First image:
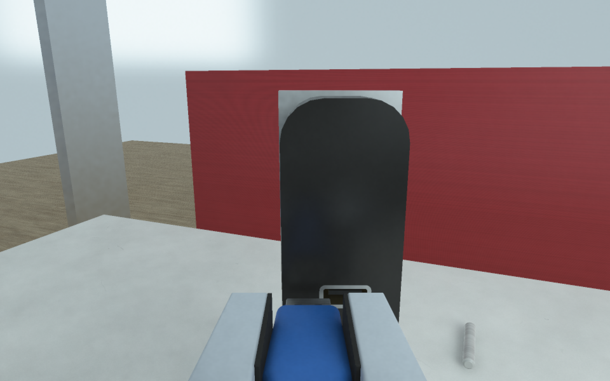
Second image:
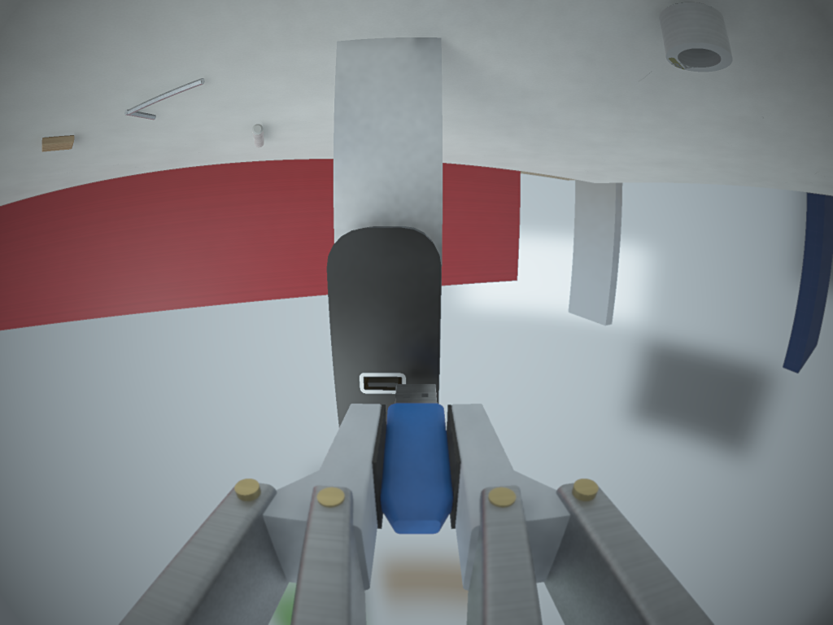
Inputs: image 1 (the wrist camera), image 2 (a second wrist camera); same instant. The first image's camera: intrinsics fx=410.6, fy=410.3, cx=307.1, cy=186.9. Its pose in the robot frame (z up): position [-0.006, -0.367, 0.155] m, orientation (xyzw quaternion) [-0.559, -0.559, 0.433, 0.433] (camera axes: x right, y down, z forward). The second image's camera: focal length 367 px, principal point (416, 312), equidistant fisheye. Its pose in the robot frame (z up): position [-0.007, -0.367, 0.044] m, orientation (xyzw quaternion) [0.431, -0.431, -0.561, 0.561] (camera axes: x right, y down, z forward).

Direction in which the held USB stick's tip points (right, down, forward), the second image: [-0.01, -0.43, 0.90]

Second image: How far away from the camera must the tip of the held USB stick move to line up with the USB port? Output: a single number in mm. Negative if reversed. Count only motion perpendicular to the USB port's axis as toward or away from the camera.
1
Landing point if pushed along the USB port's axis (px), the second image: (415, 382)
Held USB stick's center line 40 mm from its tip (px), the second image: (416, 496)
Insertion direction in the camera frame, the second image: [0.00, -0.26, 0.97]
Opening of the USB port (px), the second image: (382, 383)
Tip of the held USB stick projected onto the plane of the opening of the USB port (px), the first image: (308, 297)
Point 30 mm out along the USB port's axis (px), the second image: (372, 435)
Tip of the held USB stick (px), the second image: (415, 389)

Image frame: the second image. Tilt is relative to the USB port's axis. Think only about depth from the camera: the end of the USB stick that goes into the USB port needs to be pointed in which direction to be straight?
Away from the camera
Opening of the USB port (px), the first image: (345, 296)
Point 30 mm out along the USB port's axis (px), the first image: (357, 367)
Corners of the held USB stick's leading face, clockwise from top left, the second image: (396, 383), (435, 383), (435, 395), (396, 395)
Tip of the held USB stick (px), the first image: (308, 306)
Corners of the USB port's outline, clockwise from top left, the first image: (323, 288), (367, 288), (366, 304), (323, 304)
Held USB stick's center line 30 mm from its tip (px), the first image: (307, 358)

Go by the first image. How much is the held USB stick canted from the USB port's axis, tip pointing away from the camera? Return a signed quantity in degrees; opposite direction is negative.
11

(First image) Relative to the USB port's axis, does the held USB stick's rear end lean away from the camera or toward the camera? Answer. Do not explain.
Toward
